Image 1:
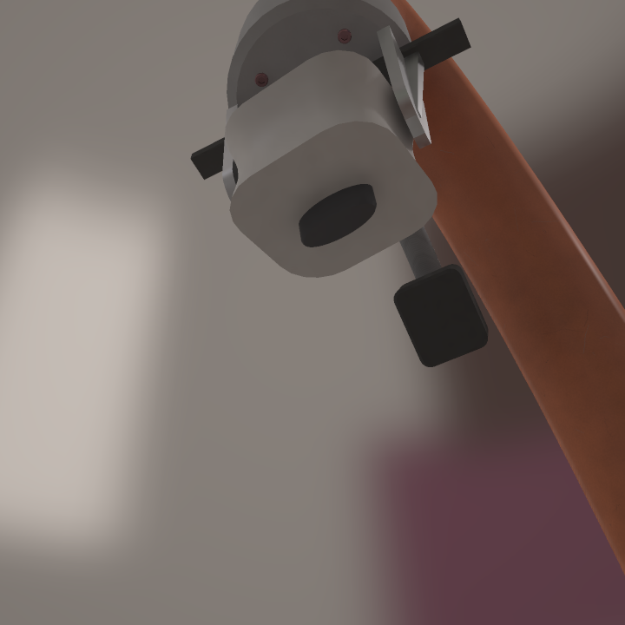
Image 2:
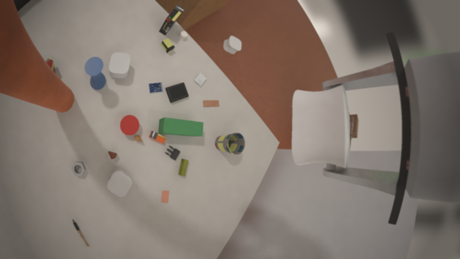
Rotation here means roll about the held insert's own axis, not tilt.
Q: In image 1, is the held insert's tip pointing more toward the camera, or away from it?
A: toward
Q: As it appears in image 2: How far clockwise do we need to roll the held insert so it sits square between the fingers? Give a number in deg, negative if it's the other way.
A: -7.6
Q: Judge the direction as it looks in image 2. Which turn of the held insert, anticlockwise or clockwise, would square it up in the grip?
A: anticlockwise
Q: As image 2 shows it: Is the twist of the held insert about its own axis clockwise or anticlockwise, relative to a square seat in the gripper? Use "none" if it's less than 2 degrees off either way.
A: clockwise
